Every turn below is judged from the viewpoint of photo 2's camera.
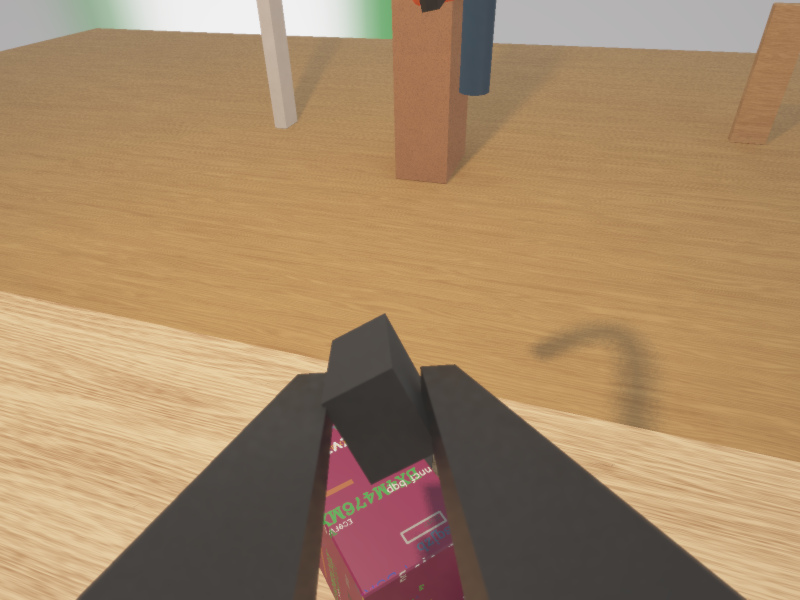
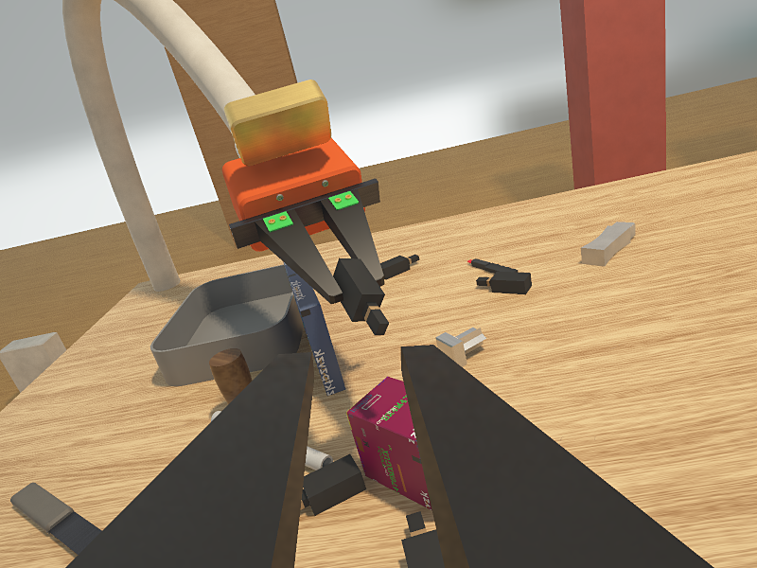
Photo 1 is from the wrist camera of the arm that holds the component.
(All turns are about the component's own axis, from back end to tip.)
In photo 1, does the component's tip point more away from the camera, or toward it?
Away
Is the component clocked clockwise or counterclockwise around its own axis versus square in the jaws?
Clockwise
